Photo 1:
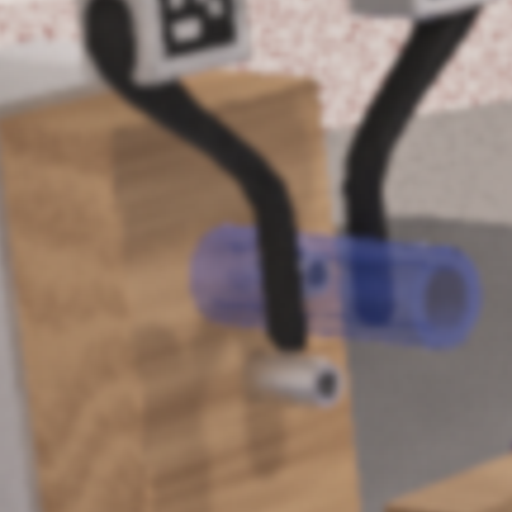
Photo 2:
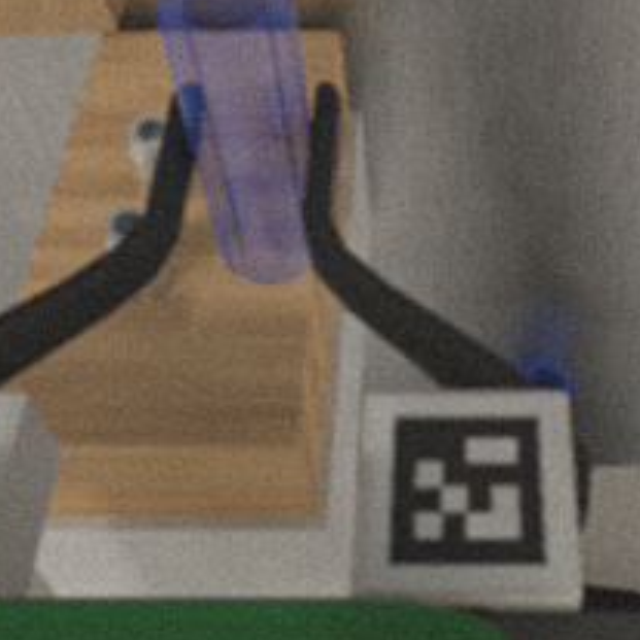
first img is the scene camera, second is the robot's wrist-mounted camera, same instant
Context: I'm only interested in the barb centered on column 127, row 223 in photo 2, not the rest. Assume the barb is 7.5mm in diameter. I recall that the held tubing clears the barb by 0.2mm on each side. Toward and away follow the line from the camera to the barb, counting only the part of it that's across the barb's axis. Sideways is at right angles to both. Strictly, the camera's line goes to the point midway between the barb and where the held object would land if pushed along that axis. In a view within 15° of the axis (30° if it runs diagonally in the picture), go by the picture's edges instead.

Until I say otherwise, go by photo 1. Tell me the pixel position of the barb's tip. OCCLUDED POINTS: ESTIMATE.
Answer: [316, 274]
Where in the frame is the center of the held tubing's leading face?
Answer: [223, 274]
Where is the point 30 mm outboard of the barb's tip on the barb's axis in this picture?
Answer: [482, 295]
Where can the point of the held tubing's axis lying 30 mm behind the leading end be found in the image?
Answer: [390, 292]
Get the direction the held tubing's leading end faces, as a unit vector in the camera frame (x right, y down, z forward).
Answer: [-0.81, -0.10, 0.59]
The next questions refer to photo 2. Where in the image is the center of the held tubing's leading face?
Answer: [274, 240]
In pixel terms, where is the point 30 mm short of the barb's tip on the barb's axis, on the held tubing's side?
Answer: [65, 55]
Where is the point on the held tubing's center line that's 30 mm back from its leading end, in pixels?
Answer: [238, 71]
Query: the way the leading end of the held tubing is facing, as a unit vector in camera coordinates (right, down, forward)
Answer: [0.00, 0.68, 0.74]
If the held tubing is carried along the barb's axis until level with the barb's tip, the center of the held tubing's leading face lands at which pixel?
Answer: [276, 252]
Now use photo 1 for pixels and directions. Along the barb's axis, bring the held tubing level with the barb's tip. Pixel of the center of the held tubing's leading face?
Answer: [209, 272]
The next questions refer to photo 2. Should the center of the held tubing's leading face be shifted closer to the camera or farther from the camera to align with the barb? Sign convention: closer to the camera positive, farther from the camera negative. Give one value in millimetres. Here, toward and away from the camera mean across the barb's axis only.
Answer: -11.2
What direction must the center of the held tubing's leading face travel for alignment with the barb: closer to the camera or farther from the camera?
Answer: Farther
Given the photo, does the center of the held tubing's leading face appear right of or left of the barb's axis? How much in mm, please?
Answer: Right, 16.2 mm
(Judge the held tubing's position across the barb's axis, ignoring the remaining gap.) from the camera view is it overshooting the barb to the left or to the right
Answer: to the right
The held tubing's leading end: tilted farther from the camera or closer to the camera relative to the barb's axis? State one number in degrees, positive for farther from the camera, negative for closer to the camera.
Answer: 1
